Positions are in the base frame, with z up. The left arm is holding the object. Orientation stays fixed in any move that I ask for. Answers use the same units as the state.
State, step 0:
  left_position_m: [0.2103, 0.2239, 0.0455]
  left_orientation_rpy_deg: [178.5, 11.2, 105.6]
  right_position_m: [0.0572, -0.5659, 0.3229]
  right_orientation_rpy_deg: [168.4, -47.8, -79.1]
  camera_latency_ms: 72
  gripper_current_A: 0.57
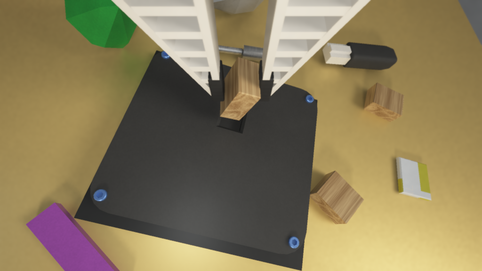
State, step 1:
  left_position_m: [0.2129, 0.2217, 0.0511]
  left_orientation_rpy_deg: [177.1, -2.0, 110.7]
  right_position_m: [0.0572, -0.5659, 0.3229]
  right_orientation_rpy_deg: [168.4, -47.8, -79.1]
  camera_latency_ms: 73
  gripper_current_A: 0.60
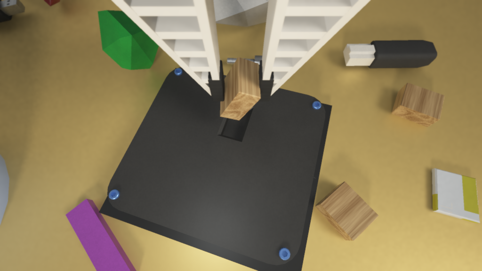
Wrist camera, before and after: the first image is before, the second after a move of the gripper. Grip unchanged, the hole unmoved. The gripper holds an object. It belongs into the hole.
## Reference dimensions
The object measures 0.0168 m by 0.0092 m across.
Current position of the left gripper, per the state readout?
[0.2129, 0.2217, 0.0511]
